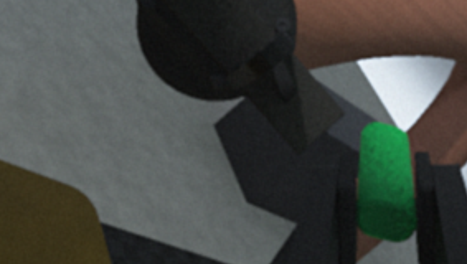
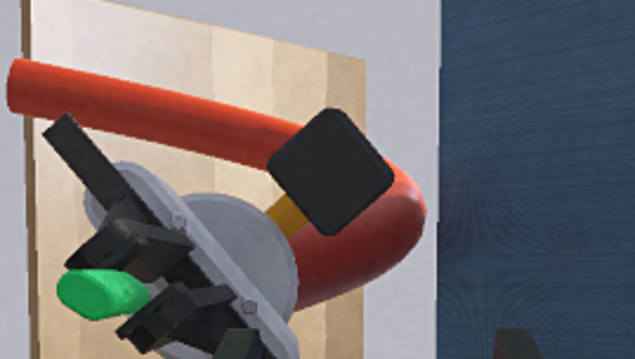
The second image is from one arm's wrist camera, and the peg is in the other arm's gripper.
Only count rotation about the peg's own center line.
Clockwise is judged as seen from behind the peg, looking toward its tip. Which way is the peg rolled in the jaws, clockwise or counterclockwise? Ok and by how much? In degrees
17° clockwise
